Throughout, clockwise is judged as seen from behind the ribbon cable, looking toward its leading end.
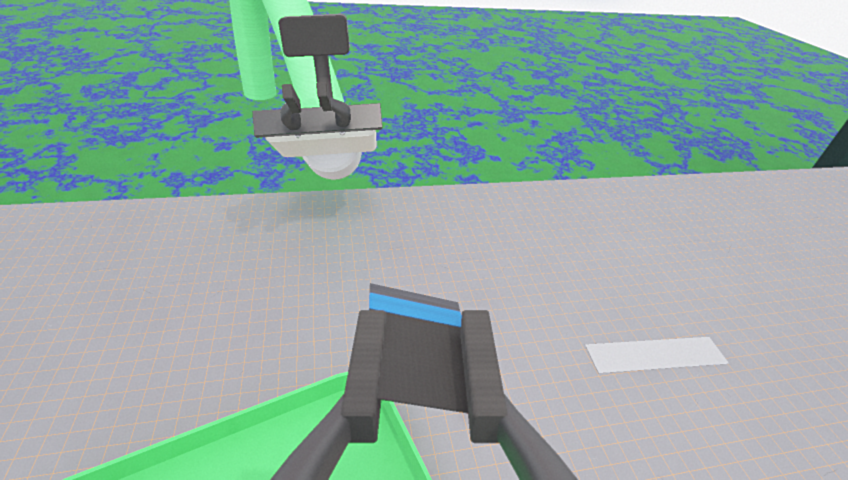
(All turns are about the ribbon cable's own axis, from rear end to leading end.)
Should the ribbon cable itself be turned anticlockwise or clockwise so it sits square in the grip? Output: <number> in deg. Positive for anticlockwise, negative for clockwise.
18.7

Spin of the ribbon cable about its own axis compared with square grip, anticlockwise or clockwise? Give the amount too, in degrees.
Clockwise, 18.7°
